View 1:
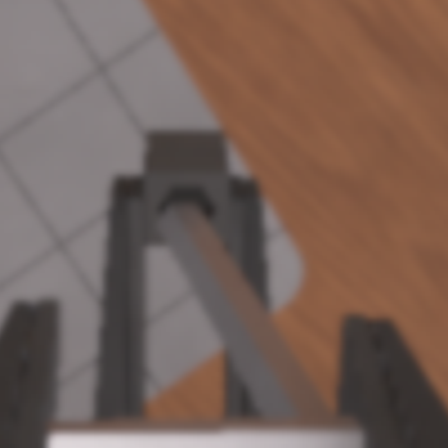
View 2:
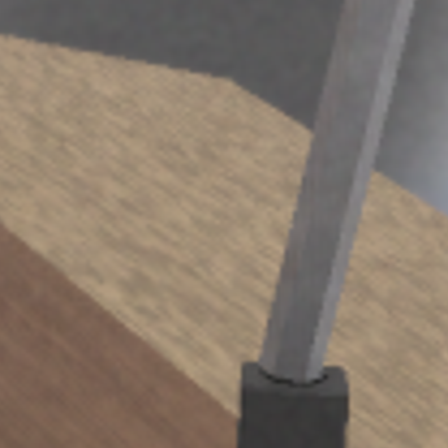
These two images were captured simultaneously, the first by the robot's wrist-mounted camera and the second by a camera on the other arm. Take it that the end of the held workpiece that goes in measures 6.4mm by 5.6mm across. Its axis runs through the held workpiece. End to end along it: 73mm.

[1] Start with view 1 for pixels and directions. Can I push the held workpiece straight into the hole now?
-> Not yet. Swing the held workpiece's back end 9.7° left, pivoting on its tip. Turn it 2.2° counterclockwise, as seen from its back end. Shift the held workpiece 0.8 mm right and 1.8 mm toward the camera. Then push it straight in.
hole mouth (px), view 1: [187, 209]
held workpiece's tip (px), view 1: [181, 224]
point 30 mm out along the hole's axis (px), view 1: [190, 284]
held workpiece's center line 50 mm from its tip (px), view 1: [271, 372]
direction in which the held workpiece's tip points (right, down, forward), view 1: [-0.08, -0.24, 0.97]
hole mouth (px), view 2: [294, 375]
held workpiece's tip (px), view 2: [287, 374]
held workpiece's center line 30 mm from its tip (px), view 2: [359, 82]
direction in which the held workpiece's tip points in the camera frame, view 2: [-0.21, 0.93, 0.29]
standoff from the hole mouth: 0.6 mm
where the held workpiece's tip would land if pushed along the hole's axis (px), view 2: [287, 380]
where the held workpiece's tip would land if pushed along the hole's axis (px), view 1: [181, 223]
